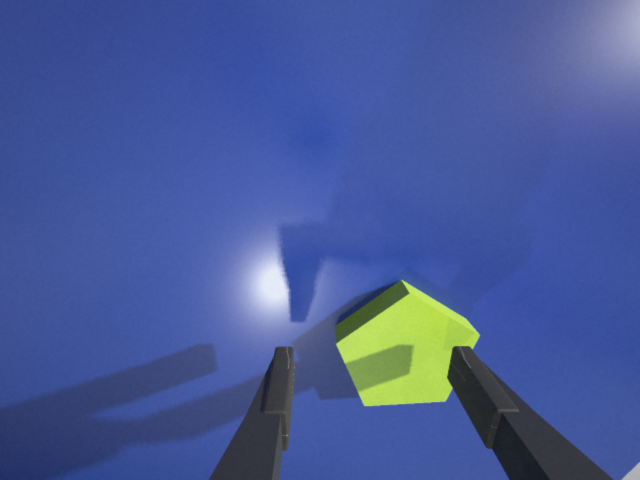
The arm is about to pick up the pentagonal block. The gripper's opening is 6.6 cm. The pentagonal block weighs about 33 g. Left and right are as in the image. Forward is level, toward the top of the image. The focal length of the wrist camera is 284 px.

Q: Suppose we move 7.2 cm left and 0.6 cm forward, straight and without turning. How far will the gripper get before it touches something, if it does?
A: All the way

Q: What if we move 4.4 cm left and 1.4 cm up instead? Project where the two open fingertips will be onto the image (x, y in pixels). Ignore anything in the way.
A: [173, 391] and [349, 390]

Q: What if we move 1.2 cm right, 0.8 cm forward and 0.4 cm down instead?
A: [321, 342] and [474, 341]
